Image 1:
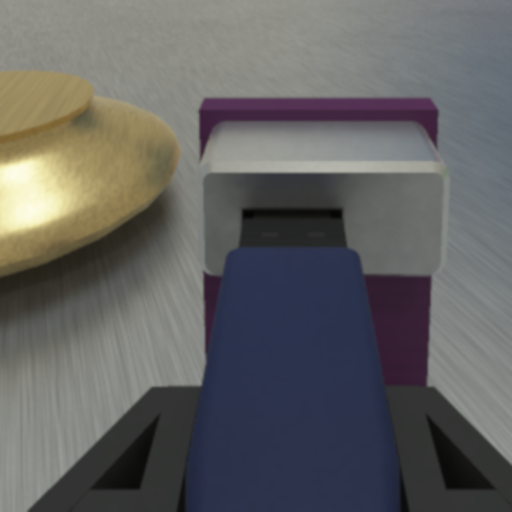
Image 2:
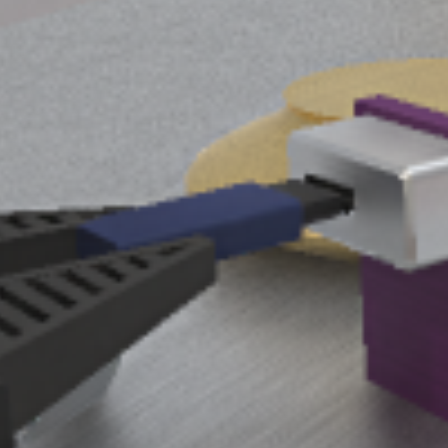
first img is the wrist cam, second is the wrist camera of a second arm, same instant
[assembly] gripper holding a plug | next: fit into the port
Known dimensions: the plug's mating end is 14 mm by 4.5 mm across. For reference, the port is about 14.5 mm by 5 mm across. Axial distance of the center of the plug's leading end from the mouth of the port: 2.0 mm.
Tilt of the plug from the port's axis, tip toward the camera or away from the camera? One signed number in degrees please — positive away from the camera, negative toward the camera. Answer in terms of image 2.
0.0
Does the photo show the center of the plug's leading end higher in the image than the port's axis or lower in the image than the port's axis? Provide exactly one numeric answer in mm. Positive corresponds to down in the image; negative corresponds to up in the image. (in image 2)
+0.2
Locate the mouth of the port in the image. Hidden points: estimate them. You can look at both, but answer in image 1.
[292, 224]
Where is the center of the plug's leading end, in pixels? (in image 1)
[293, 233]
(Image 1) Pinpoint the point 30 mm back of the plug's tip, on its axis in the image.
[292, 414]
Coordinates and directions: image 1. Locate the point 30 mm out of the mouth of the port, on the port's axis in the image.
[291, 395]
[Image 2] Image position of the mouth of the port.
[329, 195]
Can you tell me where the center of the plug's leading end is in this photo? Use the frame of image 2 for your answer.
[320, 198]
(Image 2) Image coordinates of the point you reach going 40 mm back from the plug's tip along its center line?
[114, 249]
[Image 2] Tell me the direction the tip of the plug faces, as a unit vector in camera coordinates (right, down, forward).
[0.80, -0.23, 0.55]
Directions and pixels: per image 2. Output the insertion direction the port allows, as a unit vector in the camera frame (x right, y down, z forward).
[0.80, -0.23, 0.55]
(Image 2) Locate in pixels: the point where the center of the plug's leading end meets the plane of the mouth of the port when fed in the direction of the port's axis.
[330, 196]
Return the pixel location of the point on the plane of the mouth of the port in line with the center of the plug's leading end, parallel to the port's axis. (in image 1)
[293, 225]
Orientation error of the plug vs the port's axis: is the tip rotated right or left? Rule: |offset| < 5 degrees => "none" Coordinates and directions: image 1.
none
